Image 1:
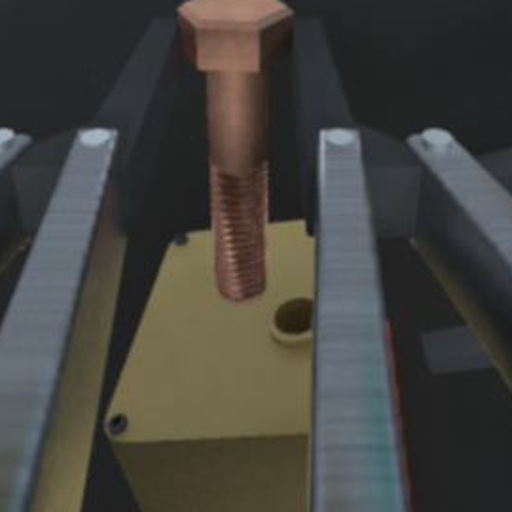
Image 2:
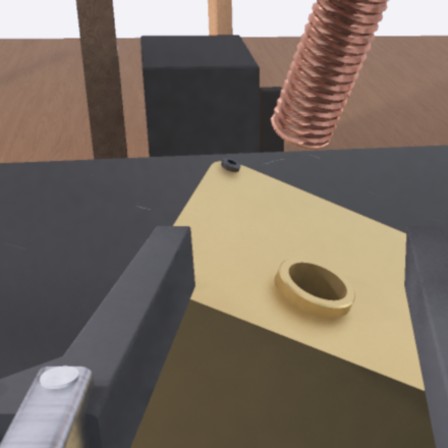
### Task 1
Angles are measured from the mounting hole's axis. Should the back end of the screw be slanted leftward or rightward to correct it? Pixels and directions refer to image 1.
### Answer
It should be slanted leftward.
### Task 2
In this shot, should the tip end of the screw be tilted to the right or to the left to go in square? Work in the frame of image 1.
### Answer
It should be tilted to the right.
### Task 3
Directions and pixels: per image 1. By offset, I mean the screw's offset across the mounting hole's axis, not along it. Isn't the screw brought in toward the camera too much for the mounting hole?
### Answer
Yes
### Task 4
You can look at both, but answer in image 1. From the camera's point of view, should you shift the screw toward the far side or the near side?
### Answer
The far side
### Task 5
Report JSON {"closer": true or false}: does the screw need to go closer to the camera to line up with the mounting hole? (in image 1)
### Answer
{"closer": false}
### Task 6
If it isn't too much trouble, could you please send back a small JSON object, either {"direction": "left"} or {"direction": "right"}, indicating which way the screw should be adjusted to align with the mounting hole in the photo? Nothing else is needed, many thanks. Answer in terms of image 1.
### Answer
{"direction": "right"}
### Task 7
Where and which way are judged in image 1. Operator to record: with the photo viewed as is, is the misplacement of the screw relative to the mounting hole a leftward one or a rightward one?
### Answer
Leftward
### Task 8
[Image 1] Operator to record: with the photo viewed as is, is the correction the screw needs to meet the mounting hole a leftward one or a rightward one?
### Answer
Rightward
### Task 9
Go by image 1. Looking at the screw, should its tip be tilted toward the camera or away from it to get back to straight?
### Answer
toward
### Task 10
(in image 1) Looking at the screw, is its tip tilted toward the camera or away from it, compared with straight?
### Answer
away
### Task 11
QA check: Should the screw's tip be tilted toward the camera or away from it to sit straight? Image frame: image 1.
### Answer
The tip should be tilted 4° toward the camera.
